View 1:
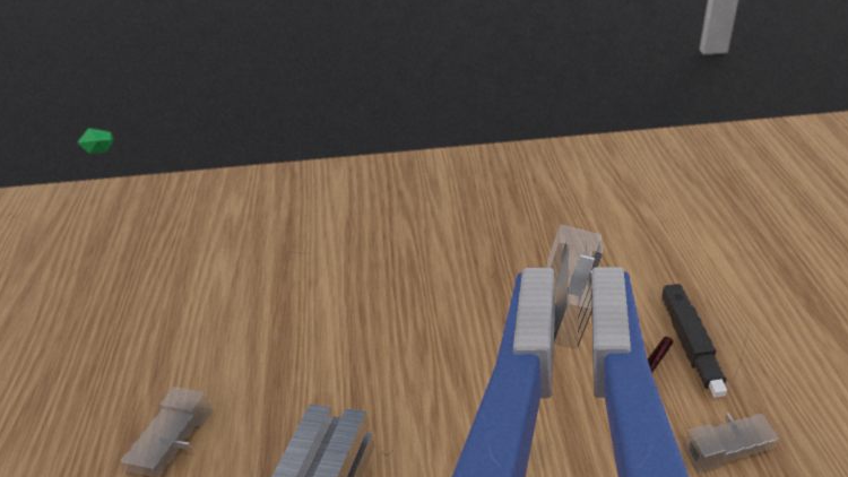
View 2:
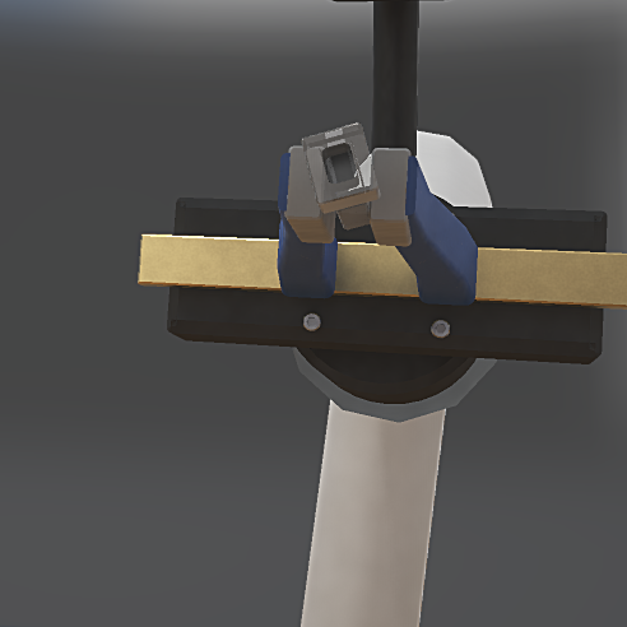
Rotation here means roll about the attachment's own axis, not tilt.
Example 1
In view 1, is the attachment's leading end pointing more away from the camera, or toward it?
Away
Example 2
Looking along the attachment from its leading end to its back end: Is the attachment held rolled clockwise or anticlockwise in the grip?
Anticlockwise
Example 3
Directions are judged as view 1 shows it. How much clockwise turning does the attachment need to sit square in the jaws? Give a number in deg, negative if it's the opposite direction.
-17.5
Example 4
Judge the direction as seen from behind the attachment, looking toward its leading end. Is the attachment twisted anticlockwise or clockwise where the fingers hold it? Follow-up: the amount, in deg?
Clockwise, 17.5 degrees
